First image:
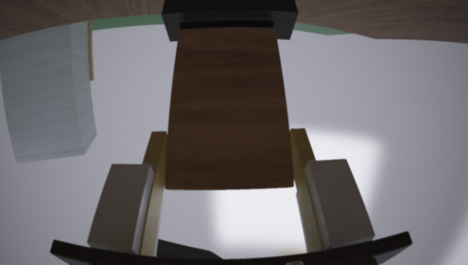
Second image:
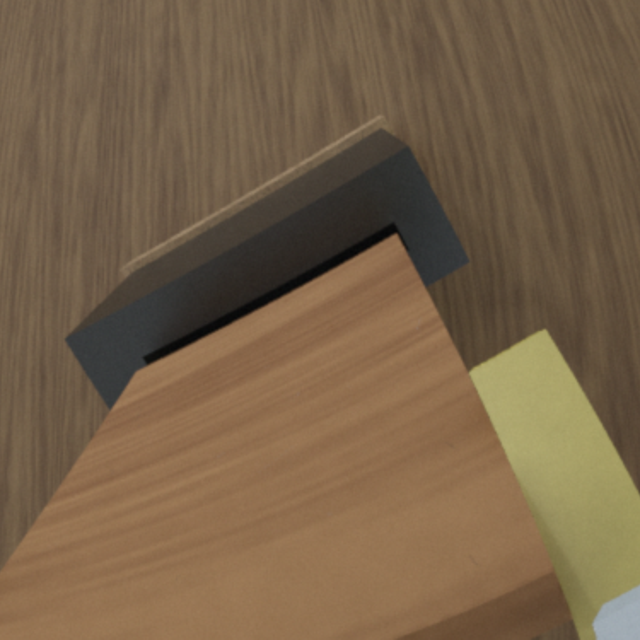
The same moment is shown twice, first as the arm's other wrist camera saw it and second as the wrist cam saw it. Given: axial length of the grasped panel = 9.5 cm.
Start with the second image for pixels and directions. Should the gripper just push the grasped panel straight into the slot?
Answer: Yes. It's lined up and straight, so push it straight in.
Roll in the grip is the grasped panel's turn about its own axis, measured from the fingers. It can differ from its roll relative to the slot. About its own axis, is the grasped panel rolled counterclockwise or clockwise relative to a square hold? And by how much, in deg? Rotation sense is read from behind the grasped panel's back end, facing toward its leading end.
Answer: 0.0°
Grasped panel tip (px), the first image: (227, 30)
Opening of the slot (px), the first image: (226, 23)
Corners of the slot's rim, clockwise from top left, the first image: (179, 22), (274, 20), (273, 27), (180, 29)
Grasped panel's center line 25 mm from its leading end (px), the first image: (227, 62)
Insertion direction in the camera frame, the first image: [-0.02, -0.95, 0.32]
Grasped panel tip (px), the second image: (268, 319)
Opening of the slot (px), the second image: (271, 307)
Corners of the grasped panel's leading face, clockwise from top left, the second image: (136, 371), (396, 233), (409, 258), (150, 392)
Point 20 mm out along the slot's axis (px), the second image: (263, 343)
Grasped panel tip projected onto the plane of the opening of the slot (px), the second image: (270, 309)
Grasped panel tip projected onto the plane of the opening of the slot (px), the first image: (227, 23)
